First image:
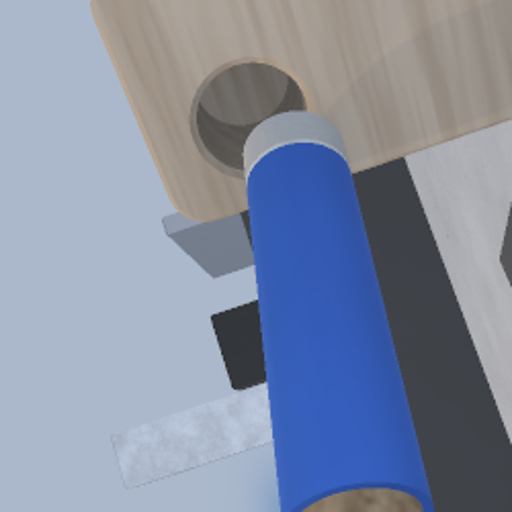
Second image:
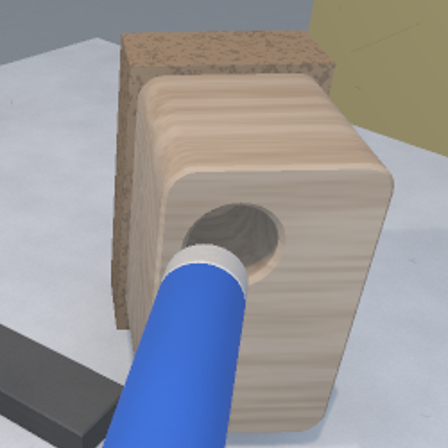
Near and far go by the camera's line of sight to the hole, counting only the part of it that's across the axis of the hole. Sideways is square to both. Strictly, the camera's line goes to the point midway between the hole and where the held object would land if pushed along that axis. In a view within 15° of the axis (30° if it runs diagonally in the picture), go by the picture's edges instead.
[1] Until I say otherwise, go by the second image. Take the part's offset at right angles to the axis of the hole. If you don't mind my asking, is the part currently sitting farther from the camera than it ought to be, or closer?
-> farther

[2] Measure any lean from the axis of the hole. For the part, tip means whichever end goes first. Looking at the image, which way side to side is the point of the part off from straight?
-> Right

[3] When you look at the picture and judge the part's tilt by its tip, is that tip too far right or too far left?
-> The tip is too far right.

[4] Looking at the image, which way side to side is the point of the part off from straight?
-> Right

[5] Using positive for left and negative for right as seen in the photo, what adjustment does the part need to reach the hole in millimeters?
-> -8 mm

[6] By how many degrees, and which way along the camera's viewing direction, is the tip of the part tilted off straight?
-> 12.6° away from the camera

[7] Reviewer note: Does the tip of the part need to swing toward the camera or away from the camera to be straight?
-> The tip needs to swing 12.6° toward the camera.
